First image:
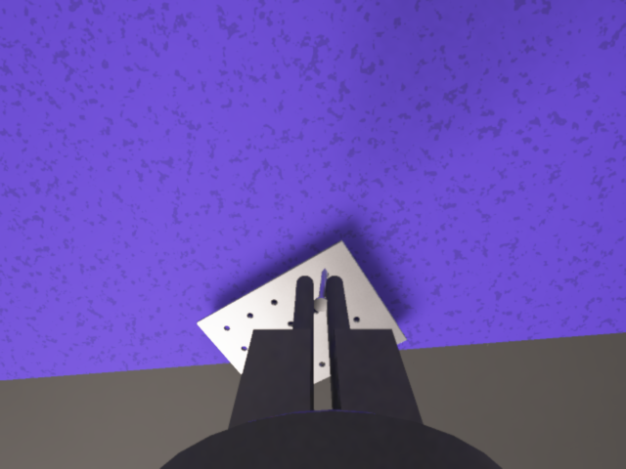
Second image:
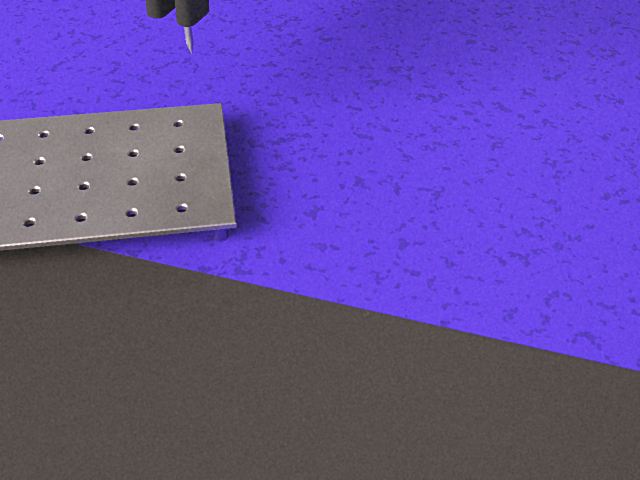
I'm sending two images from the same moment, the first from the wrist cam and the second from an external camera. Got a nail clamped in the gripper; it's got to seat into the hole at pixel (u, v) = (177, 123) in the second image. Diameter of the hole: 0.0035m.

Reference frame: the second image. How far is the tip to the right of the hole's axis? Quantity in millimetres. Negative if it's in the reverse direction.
8
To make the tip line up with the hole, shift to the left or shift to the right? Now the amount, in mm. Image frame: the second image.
8 mm left
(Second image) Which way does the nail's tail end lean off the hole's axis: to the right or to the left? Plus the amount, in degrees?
2° left
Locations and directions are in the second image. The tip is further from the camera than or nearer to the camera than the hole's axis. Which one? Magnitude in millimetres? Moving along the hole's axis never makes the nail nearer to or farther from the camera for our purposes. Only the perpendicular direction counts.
13 mm further
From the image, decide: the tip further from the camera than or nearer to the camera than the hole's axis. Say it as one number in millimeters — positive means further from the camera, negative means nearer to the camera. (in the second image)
13
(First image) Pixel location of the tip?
(325, 268)
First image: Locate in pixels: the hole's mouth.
(325, 274)
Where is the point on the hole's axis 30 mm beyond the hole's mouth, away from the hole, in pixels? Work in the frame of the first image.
(324, 304)
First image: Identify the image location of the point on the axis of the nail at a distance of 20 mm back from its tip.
(322, 290)
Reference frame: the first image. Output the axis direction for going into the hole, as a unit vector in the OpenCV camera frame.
[0.04, -0.37, 0.93]
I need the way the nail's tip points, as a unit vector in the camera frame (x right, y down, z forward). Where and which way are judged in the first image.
[0.08, -0.37, 0.93]
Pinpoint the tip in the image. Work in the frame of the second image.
(191, 53)
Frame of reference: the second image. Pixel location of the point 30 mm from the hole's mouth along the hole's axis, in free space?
(168, 54)
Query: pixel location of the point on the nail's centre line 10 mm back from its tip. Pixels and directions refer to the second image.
(187, 29)
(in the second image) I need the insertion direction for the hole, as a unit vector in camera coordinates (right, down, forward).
[-0.01, 0.73, 0.68]
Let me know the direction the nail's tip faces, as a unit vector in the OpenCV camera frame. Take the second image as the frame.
[0.03, 0.74, 0.67]
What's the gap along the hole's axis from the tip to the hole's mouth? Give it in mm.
23 mm
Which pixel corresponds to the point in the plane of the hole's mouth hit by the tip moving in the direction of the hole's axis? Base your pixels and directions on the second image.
(197, 103)
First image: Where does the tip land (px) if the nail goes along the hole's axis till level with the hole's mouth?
(325, 248)
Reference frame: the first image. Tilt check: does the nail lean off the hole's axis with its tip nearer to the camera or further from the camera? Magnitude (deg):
0°
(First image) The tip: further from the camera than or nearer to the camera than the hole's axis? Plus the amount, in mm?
15 mm nearer
